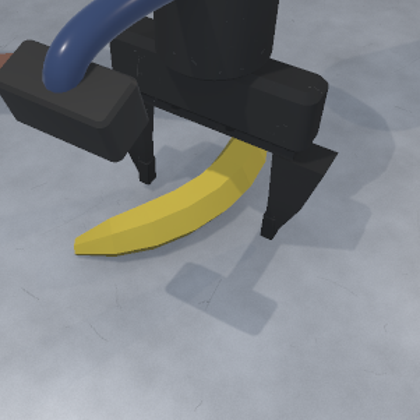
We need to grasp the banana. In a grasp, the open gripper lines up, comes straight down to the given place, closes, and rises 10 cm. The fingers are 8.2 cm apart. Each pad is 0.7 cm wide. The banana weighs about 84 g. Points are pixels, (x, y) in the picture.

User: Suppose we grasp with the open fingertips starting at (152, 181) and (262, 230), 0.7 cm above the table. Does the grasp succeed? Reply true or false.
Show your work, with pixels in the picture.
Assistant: Way in: clear.
The fingers overlap it by 2.1 cm from their tips.
Width at the pads: 3.4 cm
Once gripped, the pads press on it about 15° from head-on.
Weight: about 84 g
Center of mass: (199, 190), 1.1 cm horizontally from the middle of where it's gripped
The pads can hold that.
Answer: true
